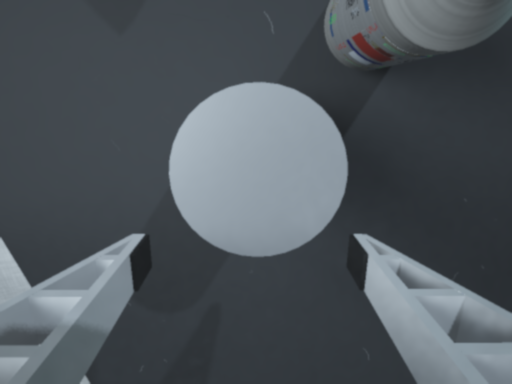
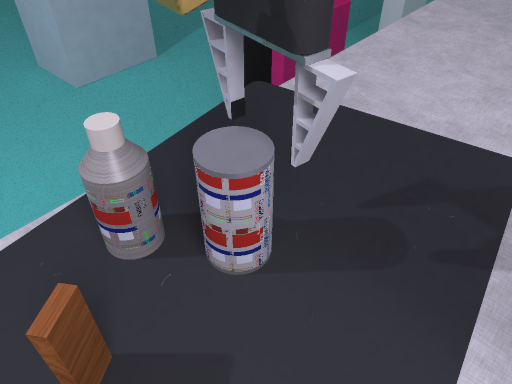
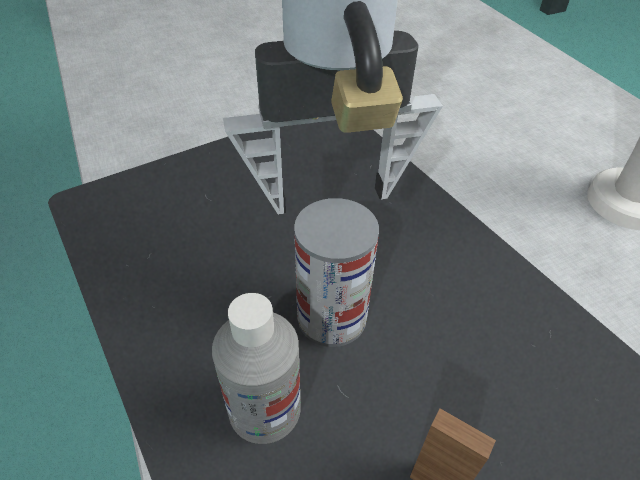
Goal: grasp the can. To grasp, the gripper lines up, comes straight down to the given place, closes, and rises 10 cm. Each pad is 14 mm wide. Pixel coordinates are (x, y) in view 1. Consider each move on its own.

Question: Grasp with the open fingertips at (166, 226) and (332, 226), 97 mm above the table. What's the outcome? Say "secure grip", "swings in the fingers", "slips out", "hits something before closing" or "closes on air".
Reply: slips out

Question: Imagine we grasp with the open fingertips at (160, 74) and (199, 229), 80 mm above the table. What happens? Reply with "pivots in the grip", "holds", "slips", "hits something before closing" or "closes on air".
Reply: slips

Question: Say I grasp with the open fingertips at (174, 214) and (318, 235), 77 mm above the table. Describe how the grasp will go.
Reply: A finger catches its edge, and pushes it aside.

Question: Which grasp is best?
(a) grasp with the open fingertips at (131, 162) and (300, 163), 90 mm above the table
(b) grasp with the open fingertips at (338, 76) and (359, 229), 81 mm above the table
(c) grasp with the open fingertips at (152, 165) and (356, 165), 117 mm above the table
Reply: (c)

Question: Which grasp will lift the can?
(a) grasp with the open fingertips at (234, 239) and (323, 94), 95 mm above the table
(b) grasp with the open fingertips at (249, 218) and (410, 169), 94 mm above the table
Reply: (a)

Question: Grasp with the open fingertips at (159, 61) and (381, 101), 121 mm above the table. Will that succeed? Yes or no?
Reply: No
